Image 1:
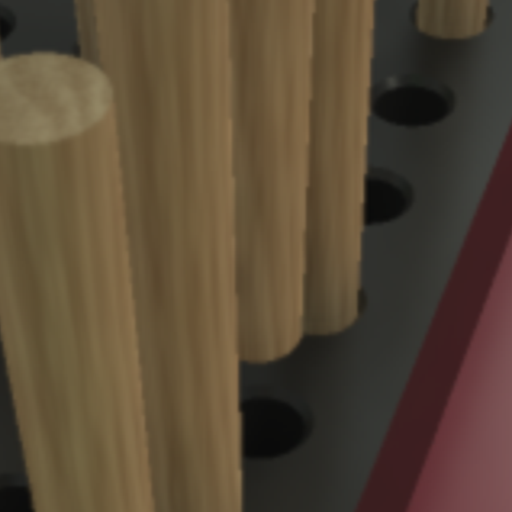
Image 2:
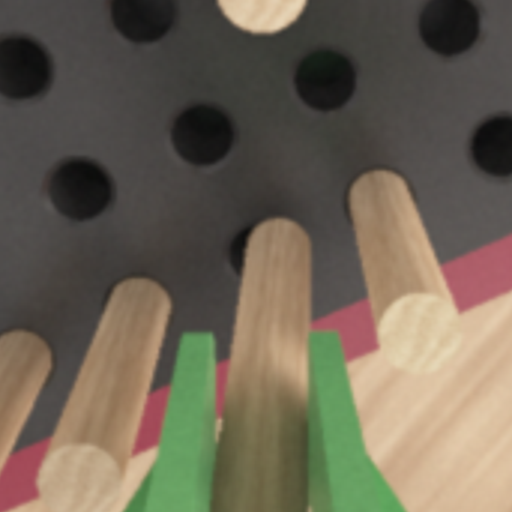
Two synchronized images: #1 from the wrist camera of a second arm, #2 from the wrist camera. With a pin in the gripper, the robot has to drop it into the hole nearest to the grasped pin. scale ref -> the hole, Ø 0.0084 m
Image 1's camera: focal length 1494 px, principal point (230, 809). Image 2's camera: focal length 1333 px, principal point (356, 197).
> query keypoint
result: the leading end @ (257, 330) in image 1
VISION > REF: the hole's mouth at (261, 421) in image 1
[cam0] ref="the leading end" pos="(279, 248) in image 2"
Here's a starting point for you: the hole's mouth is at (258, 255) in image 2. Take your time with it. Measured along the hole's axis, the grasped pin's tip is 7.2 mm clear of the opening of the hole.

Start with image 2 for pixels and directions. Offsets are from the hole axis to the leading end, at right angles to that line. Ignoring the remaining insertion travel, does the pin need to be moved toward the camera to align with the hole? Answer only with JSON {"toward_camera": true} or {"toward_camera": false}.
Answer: {"toward_camera": false}
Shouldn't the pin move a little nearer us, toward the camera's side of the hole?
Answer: No
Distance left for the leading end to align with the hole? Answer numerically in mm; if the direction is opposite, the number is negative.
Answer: 3
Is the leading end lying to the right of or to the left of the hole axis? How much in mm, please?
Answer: right, 3 mm
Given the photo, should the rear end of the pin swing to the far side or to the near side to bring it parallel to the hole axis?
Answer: near side
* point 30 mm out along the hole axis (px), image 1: (257, 129)
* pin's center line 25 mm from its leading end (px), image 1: (258, 80)
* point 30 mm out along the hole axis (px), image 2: (254, 327)
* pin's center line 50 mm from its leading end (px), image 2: (266, 410)
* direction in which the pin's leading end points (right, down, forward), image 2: [-0.03, -0.27, 0.96]
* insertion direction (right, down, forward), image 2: [-0.05, -0.23, 0.97]
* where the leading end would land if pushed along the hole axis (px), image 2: (279, 234)
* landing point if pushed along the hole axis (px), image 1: (258, 391)
